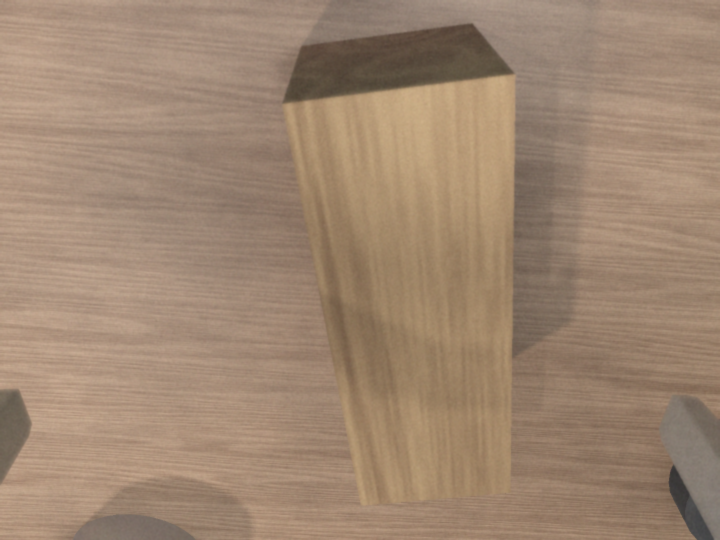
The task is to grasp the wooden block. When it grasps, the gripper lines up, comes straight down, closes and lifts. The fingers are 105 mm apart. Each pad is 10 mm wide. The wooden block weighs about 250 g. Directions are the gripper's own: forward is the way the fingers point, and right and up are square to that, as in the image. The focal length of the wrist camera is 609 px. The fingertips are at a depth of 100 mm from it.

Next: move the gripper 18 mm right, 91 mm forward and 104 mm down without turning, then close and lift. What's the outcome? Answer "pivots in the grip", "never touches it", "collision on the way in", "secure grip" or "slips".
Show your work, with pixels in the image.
Open fingertips: [257, 431] and [532, 433]
Their height above the table: 29 mm
Way in: clear.
The fingers overlap it by 28 mm from their tips.
Width at the pads: 51 mm
Once gripped, the pads press on it head-on.
Weight: about 250 g
Center of mass: [412, 283], 70 mm horizontally from the middle of where it's gripped
The pads can hold that.
Answer: secure grip
